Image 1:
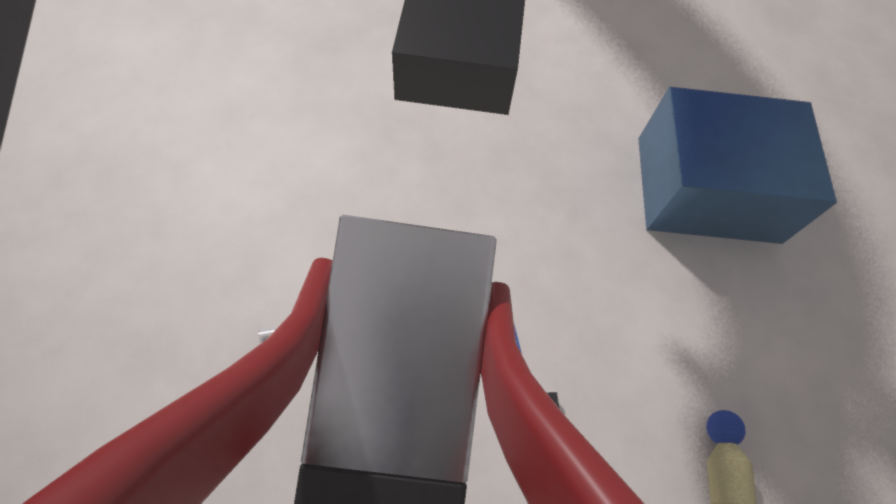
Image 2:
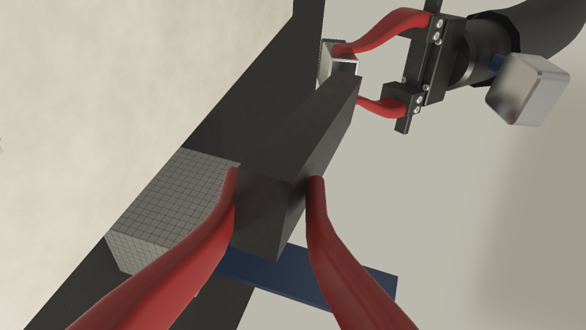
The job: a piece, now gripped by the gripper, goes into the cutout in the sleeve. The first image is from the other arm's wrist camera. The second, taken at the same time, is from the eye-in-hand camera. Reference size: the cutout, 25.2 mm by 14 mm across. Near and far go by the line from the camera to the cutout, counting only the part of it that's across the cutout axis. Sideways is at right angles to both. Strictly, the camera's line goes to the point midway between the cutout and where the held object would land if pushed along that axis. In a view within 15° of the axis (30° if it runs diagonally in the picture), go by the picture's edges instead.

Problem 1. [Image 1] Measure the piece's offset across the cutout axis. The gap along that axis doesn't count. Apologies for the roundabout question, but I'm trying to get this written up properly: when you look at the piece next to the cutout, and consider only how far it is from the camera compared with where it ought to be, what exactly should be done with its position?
Move it closer to the camera
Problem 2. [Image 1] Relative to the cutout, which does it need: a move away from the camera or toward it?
toward
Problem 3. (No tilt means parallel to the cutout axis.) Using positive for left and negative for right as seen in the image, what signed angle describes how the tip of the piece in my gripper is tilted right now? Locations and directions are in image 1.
2°
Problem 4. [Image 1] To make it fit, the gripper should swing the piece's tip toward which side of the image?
Right
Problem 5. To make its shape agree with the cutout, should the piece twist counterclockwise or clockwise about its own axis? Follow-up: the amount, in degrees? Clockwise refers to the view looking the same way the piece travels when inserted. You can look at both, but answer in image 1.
4° counterclockwise
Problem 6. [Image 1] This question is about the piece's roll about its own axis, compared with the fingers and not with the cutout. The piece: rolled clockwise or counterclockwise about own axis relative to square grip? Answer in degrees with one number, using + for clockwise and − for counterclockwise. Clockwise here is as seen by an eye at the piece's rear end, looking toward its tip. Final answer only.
3
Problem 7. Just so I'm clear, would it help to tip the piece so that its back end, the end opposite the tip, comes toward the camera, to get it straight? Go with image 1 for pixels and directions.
Yes
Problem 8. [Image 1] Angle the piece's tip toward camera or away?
away
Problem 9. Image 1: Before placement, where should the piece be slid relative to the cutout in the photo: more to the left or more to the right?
It should be slid more to the left.
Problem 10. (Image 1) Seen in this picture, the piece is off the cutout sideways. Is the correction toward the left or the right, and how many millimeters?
Toward the left, 2.8 mm
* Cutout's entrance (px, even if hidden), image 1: (418, 232)
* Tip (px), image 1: (452, 85)
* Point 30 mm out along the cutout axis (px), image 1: (439, 84)
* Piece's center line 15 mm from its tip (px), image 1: (461, 33)
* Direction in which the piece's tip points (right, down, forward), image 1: [-0.13, 0.88, -0.46]
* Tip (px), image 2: (343, 97)
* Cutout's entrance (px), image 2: (341, 83)
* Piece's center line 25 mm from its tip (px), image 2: (332, 112)
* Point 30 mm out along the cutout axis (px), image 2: (349, 102)
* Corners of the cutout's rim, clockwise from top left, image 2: (332, 60), (356, 62), (349, 105), (326, 103)
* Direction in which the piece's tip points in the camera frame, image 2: [0.30, -0.42, 0.86]
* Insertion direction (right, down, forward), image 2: [-0.03, -0.50, 0.87]
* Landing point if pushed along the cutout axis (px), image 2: (335, 78)
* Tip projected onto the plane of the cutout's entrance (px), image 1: (432, 237)
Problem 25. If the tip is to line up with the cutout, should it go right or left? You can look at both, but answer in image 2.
Right
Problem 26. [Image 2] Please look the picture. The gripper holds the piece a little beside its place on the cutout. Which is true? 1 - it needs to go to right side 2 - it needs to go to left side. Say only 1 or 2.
1
